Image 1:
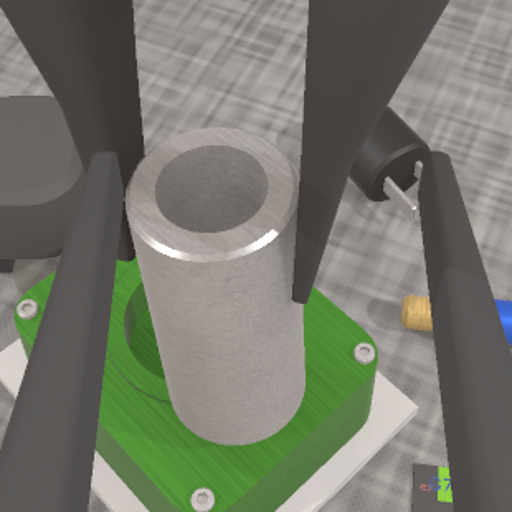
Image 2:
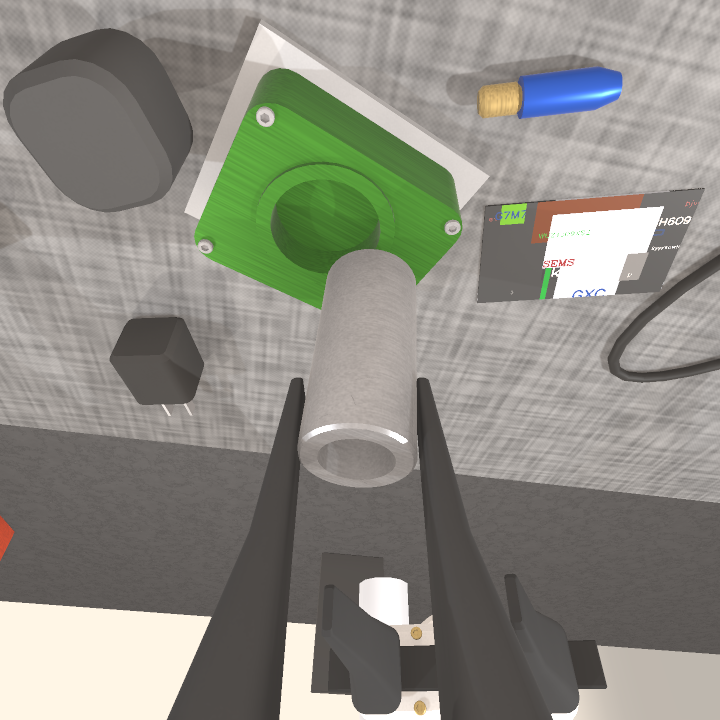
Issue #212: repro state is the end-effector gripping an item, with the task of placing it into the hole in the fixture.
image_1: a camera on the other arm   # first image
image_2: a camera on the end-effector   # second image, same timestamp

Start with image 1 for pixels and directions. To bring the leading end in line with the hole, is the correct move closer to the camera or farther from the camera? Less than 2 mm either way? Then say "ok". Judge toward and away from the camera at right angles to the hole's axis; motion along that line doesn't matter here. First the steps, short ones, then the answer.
Image 1: leading end at [237, 380], hole at [197, 317]
Image 2: leading end at [371, 286], hole at [325, 230]
Let g be the gap along the axis, d the offset away from image 1's camera, and s the offset to the right in image 1
s ≈ 8.9 mm
In image 1 it looks -16.3 mm out along the axis: 0.53 g + 0.85 d - 0.03 s = -16.3
In image 2 it looks 17.7 mm out along the axis: 0.57 g - 0.71 d - 0.41 s = 17.7
Solving: g = 7.9 mm, d = -23.8 mm
Answer: farther
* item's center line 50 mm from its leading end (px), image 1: [221, 262]
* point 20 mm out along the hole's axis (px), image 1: [192, 275]
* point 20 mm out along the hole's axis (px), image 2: [321, 265]
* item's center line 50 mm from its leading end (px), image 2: [362, 390]
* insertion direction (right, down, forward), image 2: [0.03, -0.75, 0.66]
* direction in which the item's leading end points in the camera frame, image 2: [0.07, -0.75, 0.66]
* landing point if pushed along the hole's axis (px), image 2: [371, 273]
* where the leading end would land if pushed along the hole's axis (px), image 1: [238, 395]
